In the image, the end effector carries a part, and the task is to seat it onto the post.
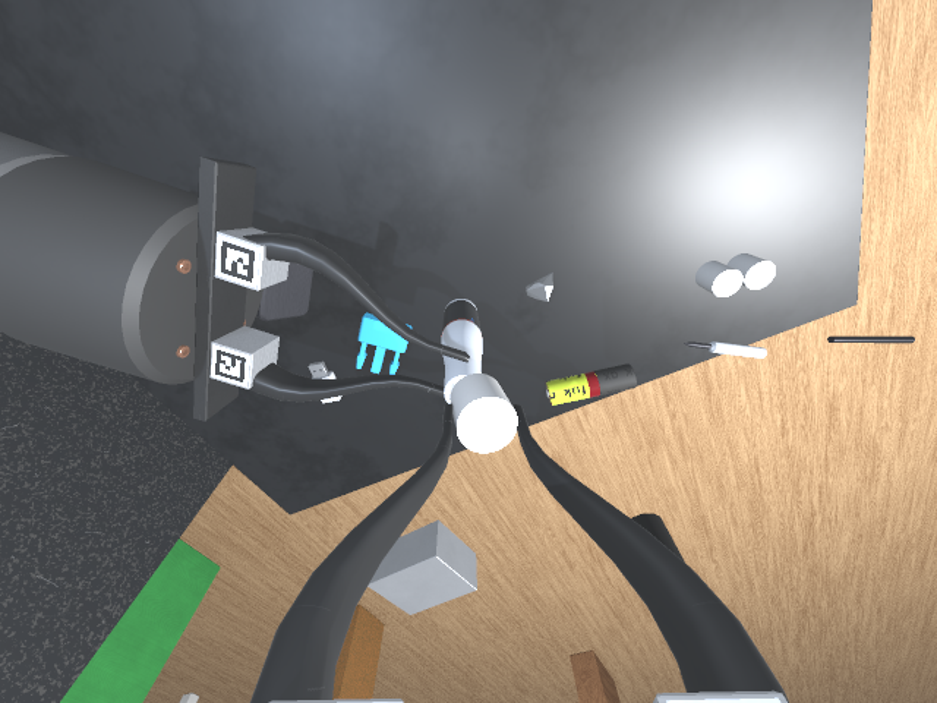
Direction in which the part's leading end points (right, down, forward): [-0.15, -0.29, 0.94]
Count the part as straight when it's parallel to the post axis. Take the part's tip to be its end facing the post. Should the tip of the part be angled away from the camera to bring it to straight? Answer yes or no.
no
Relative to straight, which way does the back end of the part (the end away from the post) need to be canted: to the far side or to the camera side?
Far side
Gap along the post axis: 5.9 mm
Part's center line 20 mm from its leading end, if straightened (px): (479, 429)
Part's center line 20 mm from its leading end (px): (486, 423)
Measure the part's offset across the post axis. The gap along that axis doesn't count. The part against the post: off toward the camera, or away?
toward the camera
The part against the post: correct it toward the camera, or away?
away
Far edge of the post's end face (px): (465, 410)
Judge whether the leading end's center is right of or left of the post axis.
Right
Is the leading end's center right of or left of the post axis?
Right
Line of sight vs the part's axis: 26°
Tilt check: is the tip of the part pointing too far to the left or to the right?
left
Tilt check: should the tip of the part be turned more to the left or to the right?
right
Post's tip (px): (463, 393)
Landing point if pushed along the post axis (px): (475, 390)
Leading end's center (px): (476, 398)
